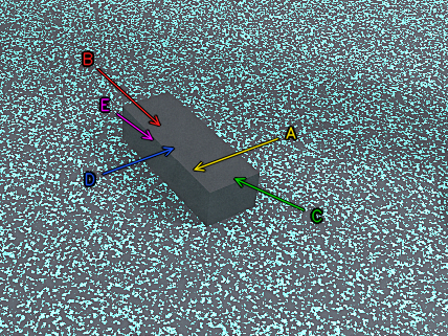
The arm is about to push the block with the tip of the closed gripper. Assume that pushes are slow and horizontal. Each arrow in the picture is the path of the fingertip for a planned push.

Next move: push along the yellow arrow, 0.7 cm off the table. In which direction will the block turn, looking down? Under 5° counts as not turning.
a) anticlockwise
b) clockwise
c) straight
b

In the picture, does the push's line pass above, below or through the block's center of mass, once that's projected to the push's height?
Below it

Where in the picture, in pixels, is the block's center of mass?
(186, 154)

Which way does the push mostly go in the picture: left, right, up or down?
left

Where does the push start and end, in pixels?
From (278, 138) to (195, 169)
